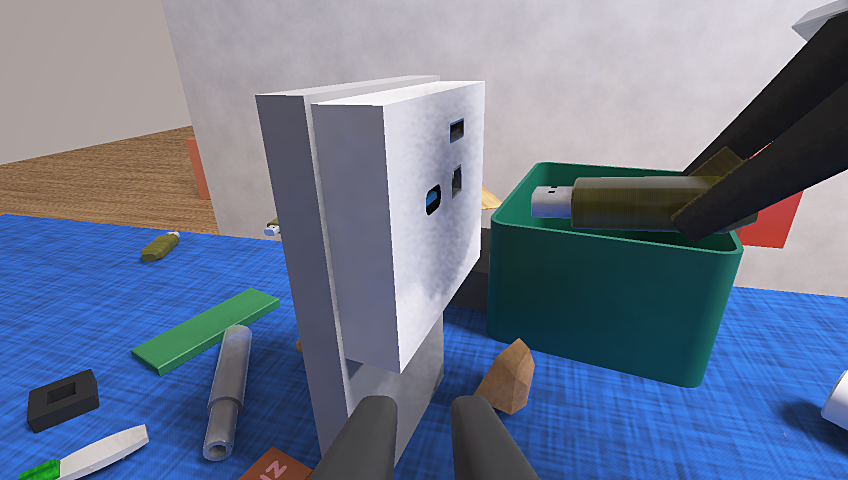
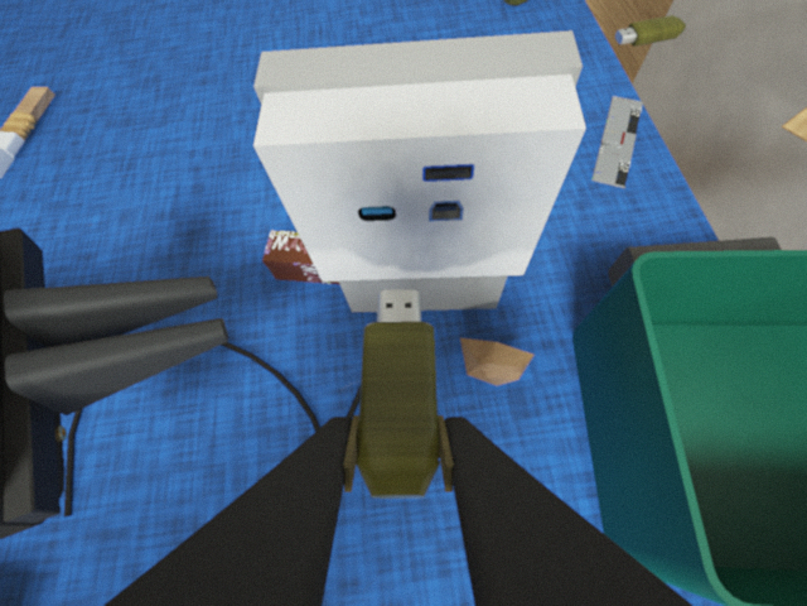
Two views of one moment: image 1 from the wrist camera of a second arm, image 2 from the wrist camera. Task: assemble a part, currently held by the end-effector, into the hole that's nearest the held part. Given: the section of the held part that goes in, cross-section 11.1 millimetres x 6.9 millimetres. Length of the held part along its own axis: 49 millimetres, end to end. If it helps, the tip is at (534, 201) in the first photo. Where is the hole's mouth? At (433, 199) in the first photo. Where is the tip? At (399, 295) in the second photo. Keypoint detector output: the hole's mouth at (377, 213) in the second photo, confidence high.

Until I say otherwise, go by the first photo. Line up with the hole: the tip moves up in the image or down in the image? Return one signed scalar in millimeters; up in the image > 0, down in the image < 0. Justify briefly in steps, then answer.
Tip at (534, 201), hole at (433, 199)
Gap along the axis ≈ 27.6 mm
Pushed straight in, it lands at (441, 192)
Its miss has a component of 8.0 px up in the image
Scale that way ≈ 3.39 px/mm
Offset = 8.0 / 3.39 = 2.4 mm
=> -2.4
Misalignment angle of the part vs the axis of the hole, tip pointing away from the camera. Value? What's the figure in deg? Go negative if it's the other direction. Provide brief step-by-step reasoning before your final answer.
If it were straight, the part would be seen about 82° from end-on
It's seen about 81° from end-on
Its tail end leans 82 - 81 = 1° closer to the camera, so its tip points farther from the camera
=> 1
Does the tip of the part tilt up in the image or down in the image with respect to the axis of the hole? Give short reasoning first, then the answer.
Tip at (534, 201)
30 mm back along its center line: (657, 203)
If it were straight, that would be at (655, 213)
The difference has a component of 10.8 px up in the image
At about 4.03 px/mm, that's 10.8 / 4.03 = 2.7 mm
Its tail end leans asin(2.7 / 30) = 5° that way, so its tip points down in the image
=> Down
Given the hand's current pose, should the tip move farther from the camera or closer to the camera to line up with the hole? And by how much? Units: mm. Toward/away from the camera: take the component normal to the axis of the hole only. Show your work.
The first photo: tip at (534, 201), hole at (433, 199)
The second photo: tip at (399, 295), hole at (377, 213)
Let g be the gap along the axis, d the offset away from the first photo's camera, and s the offset downward in the first photo
s ≈ -2.4 mm
In the first photo it looks 28.0 mm out along the axis: 0.93 g + 0.36 d = 28.0
In the second photo it looks 6.6 mm across the axis (right is positive): 0.98 d - 0.2 s = 6.6
Solving: g = 27.7 mm, d = 6.2 mm
=> Closer, 6.2 mm
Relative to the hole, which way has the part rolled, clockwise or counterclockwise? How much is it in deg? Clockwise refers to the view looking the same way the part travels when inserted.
Clockwise, 1°
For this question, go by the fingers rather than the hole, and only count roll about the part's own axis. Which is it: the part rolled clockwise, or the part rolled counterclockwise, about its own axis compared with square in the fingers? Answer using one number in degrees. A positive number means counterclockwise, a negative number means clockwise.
3
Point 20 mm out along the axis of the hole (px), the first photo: (501, 207)
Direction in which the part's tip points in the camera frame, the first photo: [-0.91, -0.05, 0.41]
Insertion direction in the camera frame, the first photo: [-0.92, -0.14, 0.37]
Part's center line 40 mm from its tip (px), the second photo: (398, 451)
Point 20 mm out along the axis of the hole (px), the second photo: (375, 272)
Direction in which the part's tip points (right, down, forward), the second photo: [0.01, -0.86, 0.52]
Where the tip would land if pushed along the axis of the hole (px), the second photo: (399, 212)
